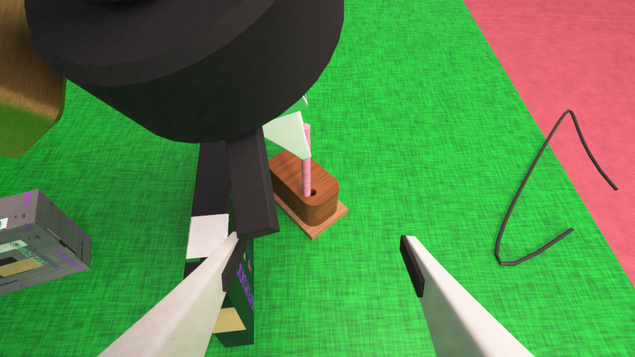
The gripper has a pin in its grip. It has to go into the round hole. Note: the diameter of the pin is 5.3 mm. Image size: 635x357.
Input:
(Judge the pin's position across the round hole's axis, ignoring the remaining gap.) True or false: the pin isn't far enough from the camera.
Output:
True
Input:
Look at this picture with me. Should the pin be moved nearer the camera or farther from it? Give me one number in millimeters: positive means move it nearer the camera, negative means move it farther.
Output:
-4 mm
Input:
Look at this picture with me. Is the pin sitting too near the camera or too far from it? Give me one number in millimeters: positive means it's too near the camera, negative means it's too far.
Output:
+4 mm
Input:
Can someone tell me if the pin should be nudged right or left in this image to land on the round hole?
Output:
It should be nudged right.
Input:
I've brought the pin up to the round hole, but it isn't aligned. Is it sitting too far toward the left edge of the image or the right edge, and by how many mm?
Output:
The left edge, 3 mm
